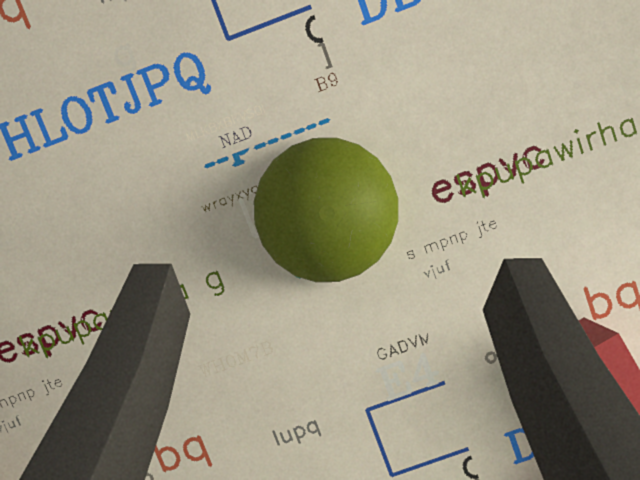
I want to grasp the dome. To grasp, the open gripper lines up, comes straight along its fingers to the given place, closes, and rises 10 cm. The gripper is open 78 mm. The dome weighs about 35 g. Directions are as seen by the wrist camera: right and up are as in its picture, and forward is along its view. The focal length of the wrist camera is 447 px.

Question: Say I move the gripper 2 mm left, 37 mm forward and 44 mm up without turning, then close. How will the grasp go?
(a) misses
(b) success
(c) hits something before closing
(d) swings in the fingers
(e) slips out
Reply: a

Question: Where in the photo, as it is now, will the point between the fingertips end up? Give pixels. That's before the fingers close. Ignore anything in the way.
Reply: [327, 144]

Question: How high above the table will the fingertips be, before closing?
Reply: 37 mm

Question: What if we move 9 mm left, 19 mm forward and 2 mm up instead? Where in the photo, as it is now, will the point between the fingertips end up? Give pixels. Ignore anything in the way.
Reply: [304, 276]

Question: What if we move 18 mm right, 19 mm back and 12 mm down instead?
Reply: [428, 354]

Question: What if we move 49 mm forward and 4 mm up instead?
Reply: [331, 262]
